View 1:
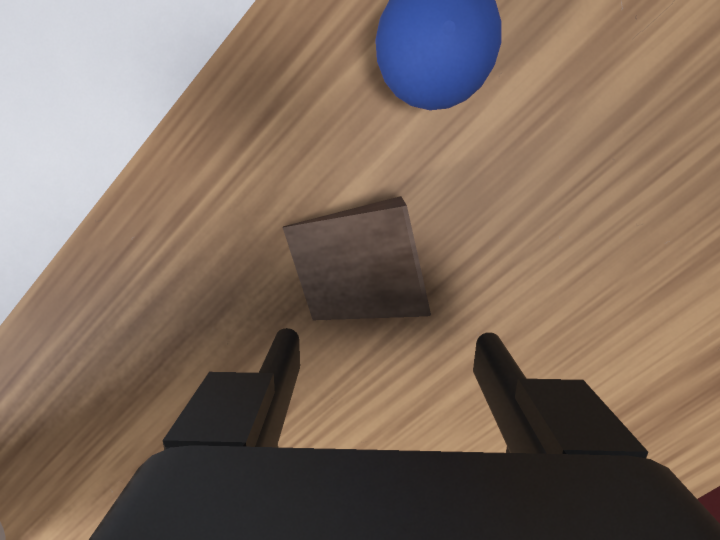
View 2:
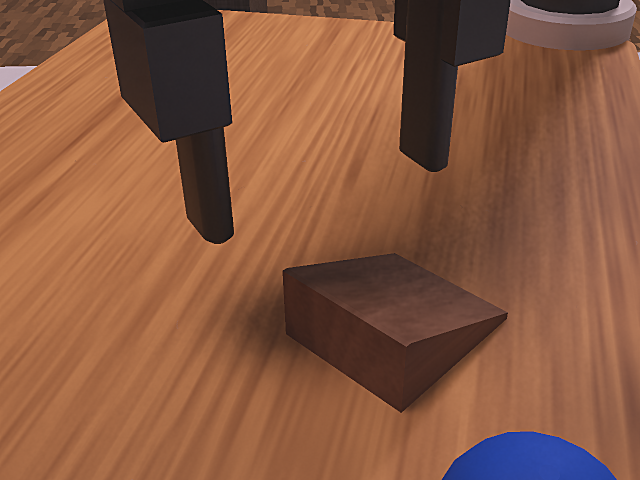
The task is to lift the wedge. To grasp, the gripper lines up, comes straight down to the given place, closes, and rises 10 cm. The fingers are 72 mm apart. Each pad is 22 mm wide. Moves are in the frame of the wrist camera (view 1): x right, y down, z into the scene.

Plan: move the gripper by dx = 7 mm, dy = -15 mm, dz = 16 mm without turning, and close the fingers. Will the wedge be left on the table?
Yes

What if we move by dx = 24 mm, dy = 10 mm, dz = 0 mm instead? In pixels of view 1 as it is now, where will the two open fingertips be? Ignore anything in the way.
[357, 375] and [530, 378]

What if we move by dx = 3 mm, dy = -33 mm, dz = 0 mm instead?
[307, 270] and [479, 273]
